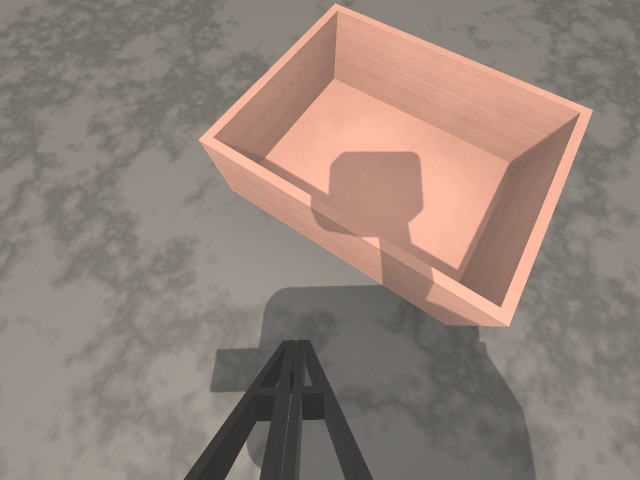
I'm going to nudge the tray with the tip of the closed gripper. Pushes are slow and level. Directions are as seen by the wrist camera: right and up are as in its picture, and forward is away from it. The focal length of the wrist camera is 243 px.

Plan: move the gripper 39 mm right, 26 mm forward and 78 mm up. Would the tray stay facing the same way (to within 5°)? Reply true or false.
true
